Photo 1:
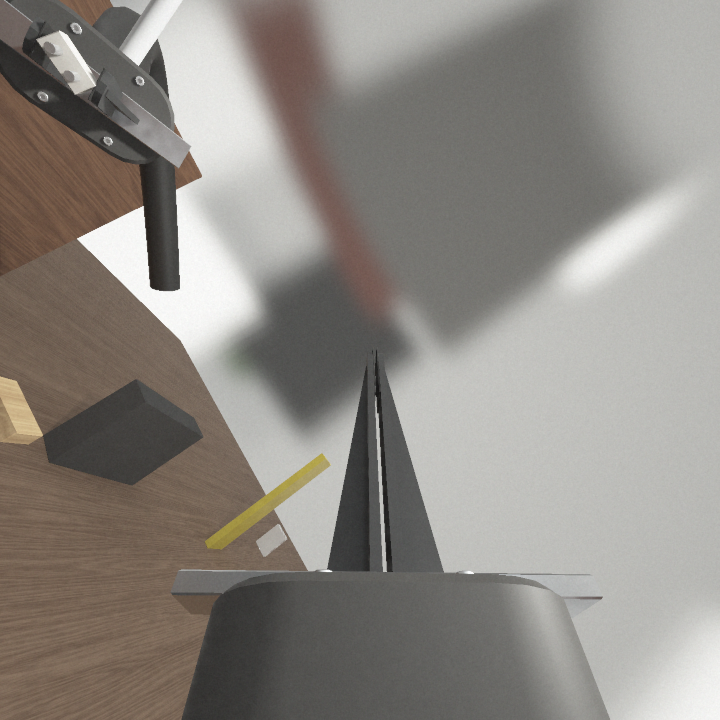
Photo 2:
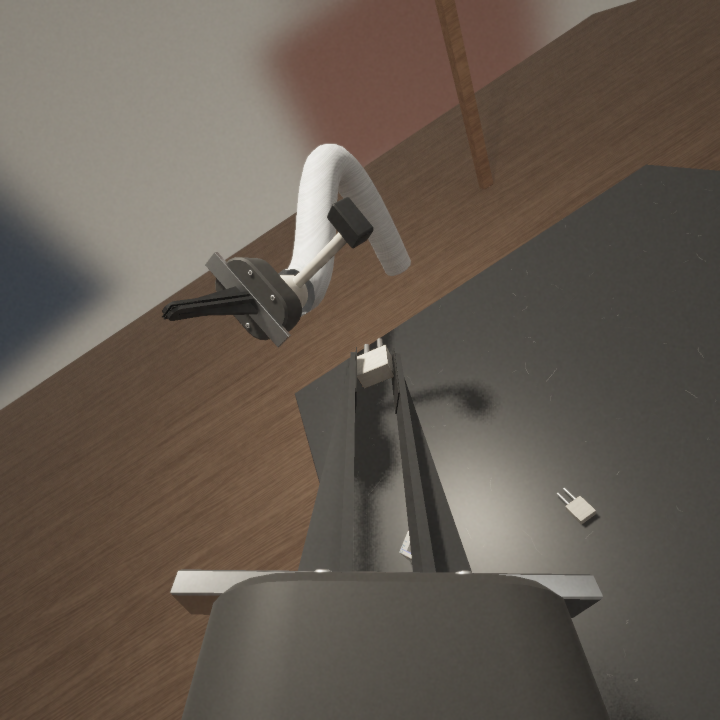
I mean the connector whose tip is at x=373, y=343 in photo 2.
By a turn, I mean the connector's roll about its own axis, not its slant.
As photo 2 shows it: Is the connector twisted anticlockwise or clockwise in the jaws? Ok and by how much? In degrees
28° anticlockwise
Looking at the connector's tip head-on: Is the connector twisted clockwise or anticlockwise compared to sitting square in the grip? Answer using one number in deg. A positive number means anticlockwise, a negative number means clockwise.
-28
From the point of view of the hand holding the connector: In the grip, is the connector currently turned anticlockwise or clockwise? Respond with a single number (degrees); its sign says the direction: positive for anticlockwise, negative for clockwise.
28
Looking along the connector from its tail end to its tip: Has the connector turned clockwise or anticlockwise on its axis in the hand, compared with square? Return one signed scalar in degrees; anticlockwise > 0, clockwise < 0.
28
